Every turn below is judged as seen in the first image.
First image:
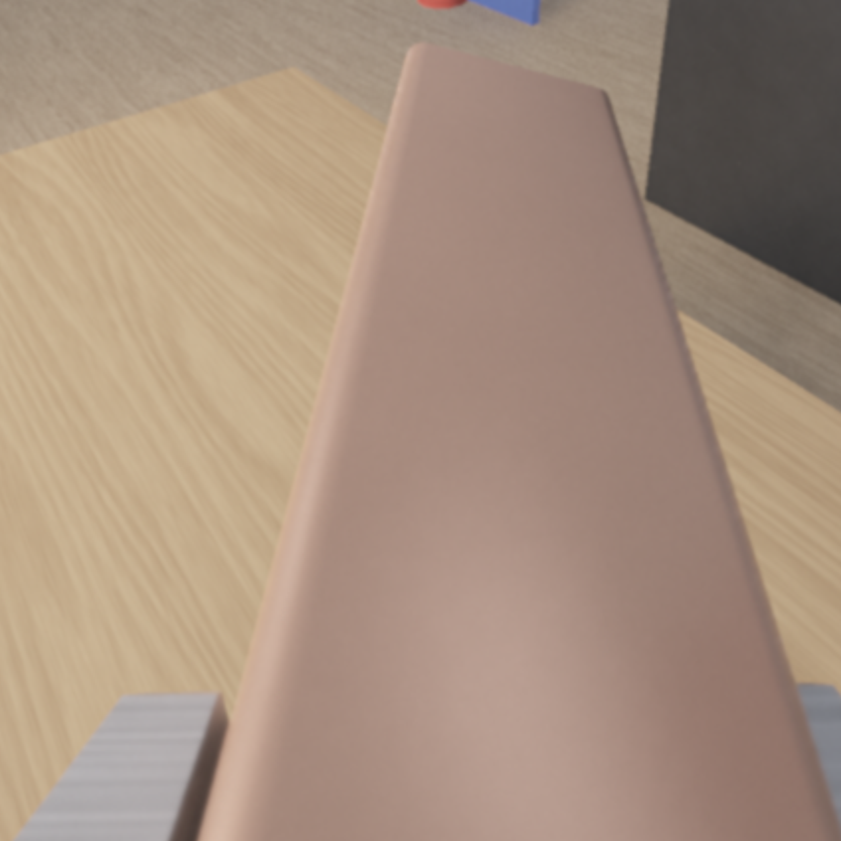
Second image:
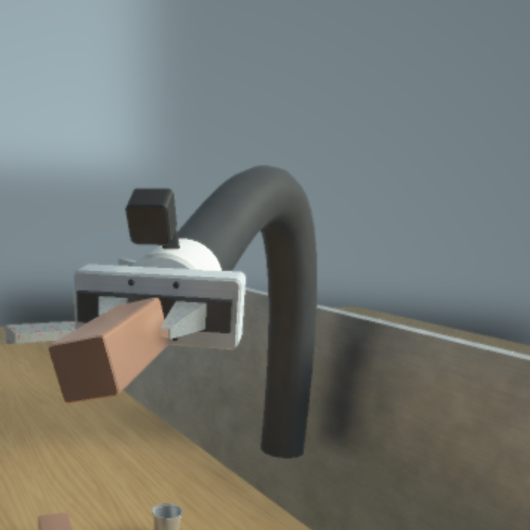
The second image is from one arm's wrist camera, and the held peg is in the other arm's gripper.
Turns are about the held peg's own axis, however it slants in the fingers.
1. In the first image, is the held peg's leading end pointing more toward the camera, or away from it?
Away

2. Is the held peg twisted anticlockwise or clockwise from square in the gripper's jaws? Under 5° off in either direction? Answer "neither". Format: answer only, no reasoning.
Clockwise

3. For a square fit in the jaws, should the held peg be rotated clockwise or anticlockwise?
Anticlockwise
